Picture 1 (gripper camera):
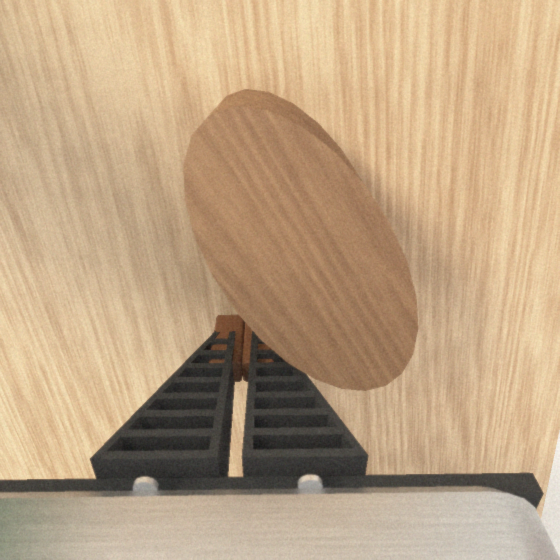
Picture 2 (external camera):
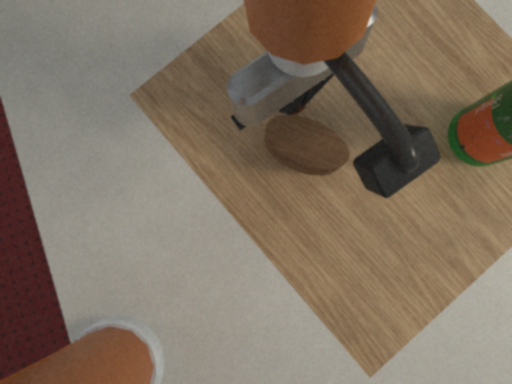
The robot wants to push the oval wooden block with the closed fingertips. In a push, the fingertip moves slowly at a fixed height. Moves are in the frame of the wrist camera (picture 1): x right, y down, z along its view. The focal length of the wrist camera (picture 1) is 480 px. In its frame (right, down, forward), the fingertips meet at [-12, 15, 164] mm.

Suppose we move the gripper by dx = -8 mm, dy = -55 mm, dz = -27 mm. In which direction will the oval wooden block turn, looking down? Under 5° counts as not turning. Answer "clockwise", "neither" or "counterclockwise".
clockwise

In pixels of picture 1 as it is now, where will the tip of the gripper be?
[209, 138]

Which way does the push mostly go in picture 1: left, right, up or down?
up

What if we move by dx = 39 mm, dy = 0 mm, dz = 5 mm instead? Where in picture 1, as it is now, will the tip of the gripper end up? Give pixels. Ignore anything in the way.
[358, 322]

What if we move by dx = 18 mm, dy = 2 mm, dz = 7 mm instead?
[297, 329]
